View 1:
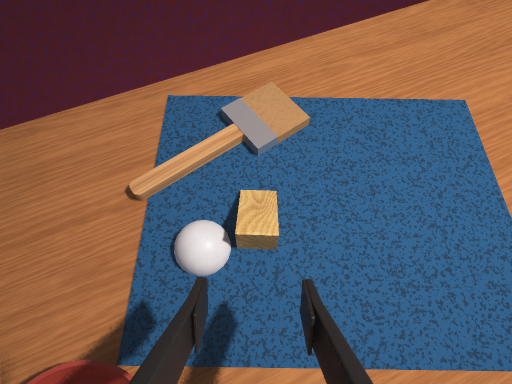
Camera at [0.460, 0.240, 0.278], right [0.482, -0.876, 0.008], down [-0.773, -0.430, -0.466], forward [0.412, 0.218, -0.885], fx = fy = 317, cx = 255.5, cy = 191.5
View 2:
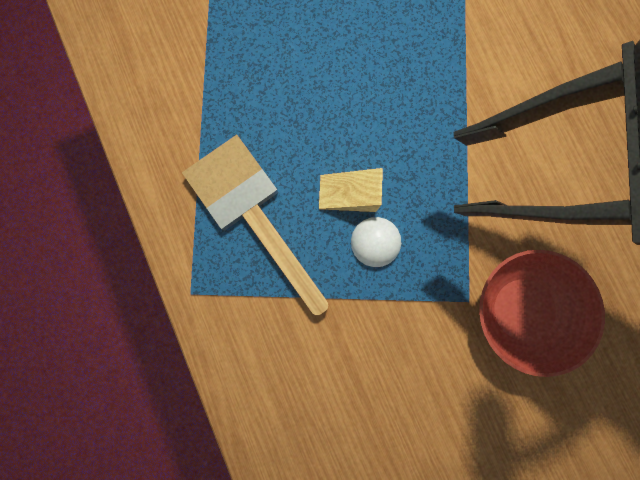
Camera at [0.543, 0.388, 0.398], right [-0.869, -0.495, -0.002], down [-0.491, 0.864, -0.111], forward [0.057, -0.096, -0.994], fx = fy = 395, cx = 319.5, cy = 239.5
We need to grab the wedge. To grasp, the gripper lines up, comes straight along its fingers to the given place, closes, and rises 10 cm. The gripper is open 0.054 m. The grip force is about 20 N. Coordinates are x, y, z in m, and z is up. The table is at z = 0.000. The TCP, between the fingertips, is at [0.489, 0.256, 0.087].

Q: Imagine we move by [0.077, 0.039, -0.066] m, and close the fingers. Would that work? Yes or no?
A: Yes

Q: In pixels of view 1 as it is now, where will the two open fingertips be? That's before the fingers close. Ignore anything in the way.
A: [227, 207] and [288, 209]
